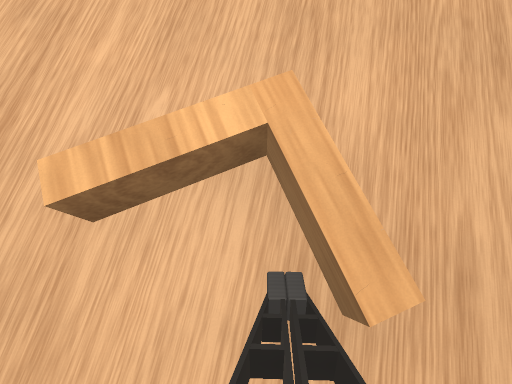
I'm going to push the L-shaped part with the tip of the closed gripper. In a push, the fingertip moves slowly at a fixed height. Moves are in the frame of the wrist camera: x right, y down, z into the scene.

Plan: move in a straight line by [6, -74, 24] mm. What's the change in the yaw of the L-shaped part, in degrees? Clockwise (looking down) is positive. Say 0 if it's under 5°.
-32
